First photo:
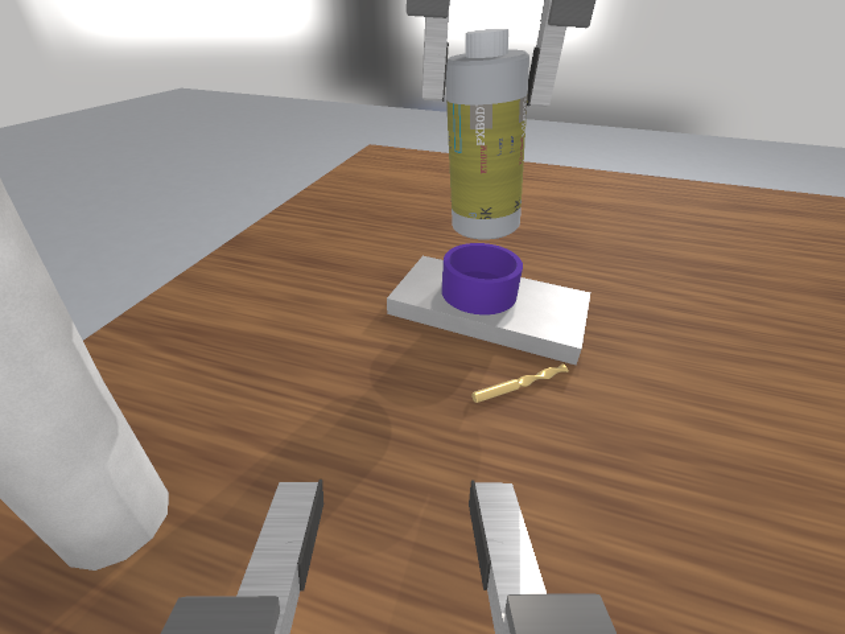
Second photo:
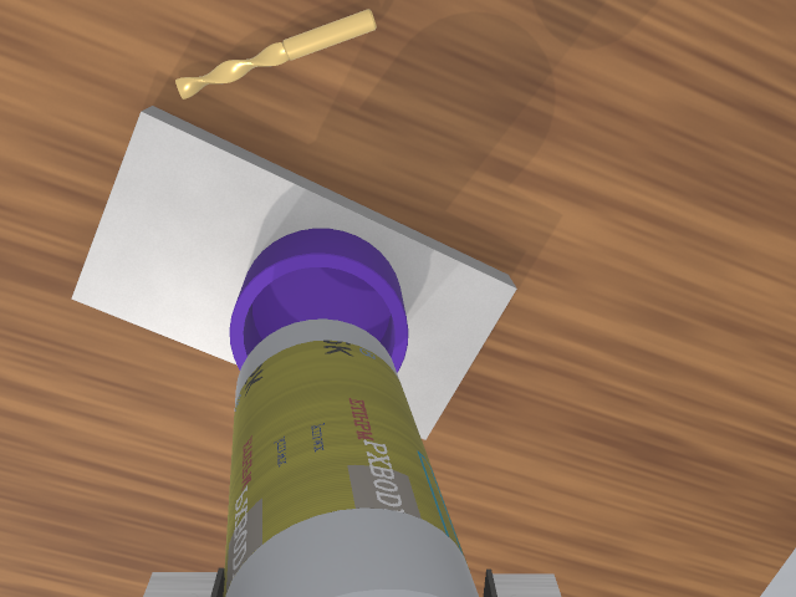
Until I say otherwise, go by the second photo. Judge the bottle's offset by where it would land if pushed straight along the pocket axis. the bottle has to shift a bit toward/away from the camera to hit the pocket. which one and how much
toward, 4.2 mm

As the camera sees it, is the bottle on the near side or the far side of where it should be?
the far side

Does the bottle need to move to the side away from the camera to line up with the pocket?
No

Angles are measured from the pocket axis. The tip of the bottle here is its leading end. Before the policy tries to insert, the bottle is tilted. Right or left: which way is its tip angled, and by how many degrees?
Left, 6 degrees

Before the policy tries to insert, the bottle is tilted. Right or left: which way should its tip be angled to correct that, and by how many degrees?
Right, 6 degrees

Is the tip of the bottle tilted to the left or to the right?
The tip is tilted to the left.
